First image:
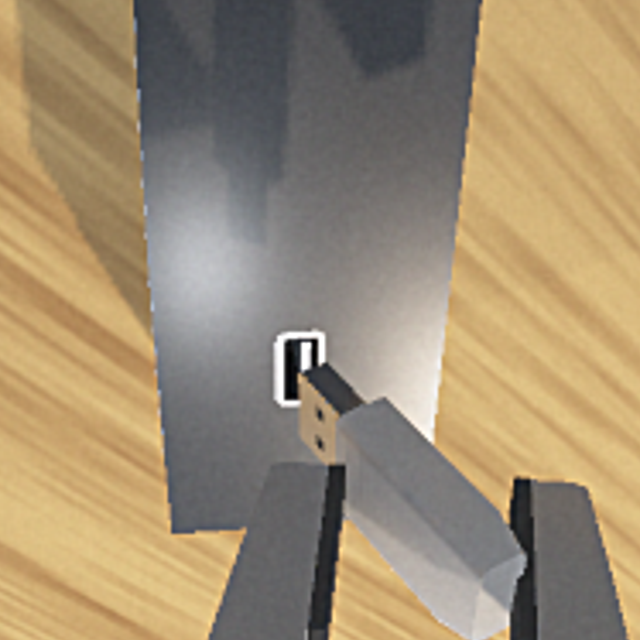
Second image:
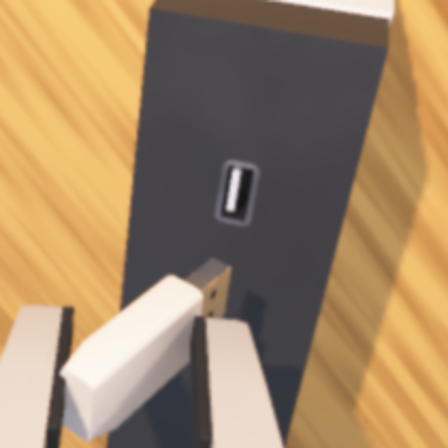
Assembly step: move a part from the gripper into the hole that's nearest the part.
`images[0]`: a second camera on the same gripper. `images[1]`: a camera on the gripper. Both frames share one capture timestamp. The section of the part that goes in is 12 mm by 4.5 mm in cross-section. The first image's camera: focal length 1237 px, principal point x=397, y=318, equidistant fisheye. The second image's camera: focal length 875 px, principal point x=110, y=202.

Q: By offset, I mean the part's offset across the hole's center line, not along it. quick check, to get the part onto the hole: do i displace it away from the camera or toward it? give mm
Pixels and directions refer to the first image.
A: away from the camera, 10.5 mm
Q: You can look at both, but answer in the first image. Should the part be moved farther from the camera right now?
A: Yes
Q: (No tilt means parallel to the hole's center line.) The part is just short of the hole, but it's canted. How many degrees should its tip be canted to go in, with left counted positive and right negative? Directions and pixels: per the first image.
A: -23.9°
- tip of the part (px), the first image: x=312, y=398
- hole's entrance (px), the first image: x=300, y=369
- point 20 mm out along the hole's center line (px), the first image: x=317, y=462
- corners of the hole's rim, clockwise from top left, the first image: x=283, y=338, x=318, y=336, x=316, y=398, x=283, y=401
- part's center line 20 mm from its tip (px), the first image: x=393, y=487
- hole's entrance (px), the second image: x=237, y=193
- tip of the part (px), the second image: x=218, y=285
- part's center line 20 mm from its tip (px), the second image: x=156, y=337
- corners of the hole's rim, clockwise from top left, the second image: x=228, y=164, x=254, y=169, x=245, y=221, x=220, y=216
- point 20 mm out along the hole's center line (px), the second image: x=220, y=247
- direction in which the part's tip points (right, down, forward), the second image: [0.64, -0.41, 0.65]
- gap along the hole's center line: 0.0180 m
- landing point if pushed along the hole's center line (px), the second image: x=233, y=236
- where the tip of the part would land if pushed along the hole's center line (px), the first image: x=296, y=316
